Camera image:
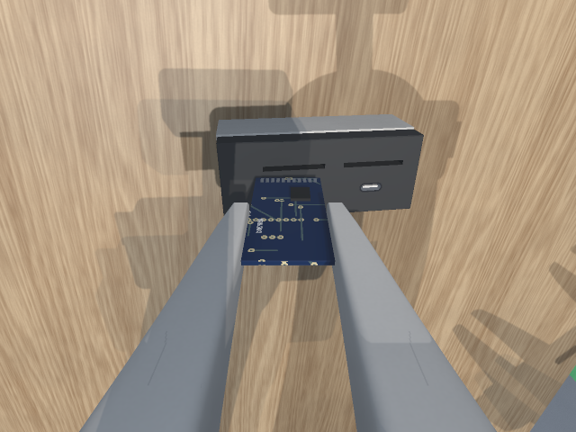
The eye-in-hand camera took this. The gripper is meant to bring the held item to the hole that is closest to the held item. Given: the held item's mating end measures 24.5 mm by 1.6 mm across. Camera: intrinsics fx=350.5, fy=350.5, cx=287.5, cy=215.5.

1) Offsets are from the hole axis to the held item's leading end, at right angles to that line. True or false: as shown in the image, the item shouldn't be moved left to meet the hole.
True

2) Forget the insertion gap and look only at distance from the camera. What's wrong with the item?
Too far from the camera.

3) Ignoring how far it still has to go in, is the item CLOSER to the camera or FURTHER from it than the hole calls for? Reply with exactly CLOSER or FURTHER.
FURTHER

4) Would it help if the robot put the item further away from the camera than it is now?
No

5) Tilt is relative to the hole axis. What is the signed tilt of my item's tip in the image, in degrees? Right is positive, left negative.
8°
